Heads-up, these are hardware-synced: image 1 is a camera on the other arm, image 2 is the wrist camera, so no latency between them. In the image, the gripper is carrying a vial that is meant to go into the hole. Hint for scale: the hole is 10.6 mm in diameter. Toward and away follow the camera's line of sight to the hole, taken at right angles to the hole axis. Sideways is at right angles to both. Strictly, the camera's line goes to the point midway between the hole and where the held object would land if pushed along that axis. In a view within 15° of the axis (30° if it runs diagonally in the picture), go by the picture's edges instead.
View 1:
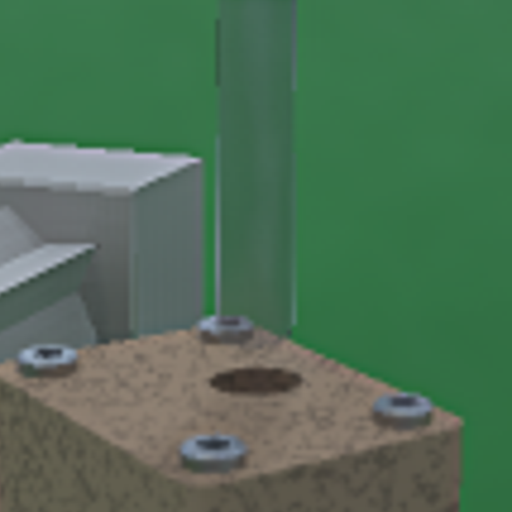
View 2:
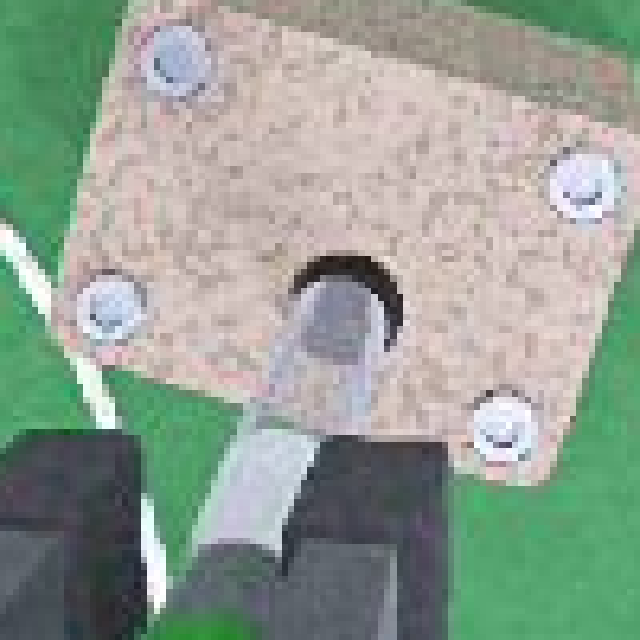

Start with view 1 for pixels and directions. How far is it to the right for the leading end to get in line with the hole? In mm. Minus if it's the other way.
0
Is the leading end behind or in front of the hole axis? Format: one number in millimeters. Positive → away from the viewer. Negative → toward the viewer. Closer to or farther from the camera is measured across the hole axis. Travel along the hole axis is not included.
0
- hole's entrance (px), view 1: [256, 381]
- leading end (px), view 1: [254, 338]
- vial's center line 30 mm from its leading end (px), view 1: [256, 77]
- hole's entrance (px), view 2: [344, 309]
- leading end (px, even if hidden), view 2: [338, 322]
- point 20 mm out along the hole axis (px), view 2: [319, 379]
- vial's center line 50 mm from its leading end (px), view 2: [258, 544]
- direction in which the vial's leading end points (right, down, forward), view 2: [0.00, -0.37, 0.93]
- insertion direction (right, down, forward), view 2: [0.00, -0.37, 0.93]
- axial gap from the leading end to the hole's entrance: 5 mm
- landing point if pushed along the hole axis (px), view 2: [344, 306]
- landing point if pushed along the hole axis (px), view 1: [254, 381]
